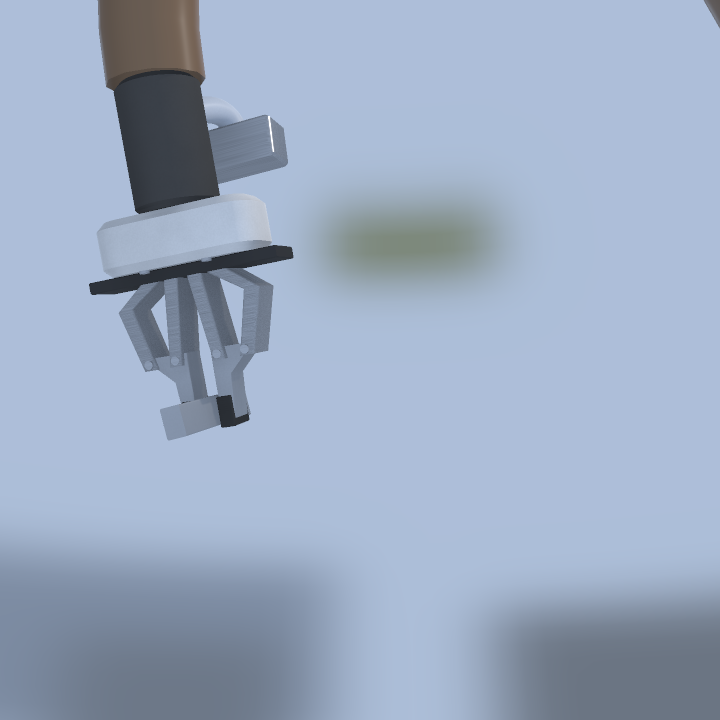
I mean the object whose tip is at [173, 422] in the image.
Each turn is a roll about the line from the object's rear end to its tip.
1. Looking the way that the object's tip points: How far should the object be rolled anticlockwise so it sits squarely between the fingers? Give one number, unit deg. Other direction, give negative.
5
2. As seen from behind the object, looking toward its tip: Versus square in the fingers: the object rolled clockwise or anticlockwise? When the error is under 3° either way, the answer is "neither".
Clockwise
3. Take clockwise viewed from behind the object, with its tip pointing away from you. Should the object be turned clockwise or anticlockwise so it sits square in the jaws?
Anticlockwise
